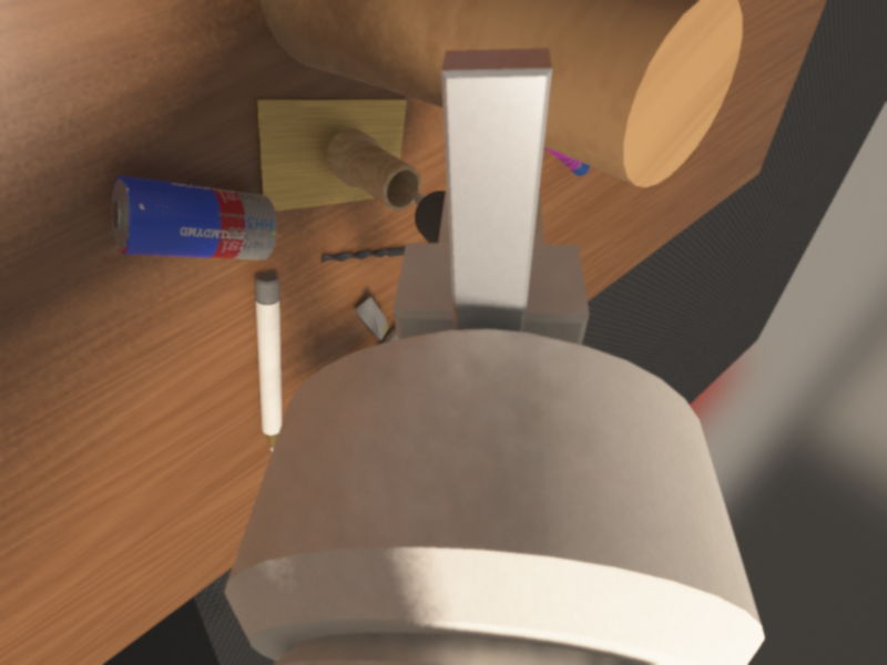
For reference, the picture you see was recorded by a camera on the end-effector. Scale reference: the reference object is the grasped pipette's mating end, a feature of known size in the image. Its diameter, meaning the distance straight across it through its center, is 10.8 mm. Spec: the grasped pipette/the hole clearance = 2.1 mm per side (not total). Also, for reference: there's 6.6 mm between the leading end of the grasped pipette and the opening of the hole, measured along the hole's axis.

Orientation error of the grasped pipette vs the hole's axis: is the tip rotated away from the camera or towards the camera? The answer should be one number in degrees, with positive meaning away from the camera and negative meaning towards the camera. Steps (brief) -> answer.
Tip at [414, 194]
30 mm back along its center line: [437, 214]
If it were straight, that would be at [464, 226]
The difference has a component of 23.4 px towards the camera
At about 1.95 px/mm, that's 23.4 / 1.95 = 12.0 mm
Its tail end leans asin(12.0 / 30) = 24° that way, so its tip points away from the camera
Final answer: 24
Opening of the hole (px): [402, 189]
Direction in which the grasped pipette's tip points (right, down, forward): [-0.30, -0.46, 0.84]
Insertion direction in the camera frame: [-0.61, -0.53, 0.58]
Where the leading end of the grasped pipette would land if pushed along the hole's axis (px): [404, 188]
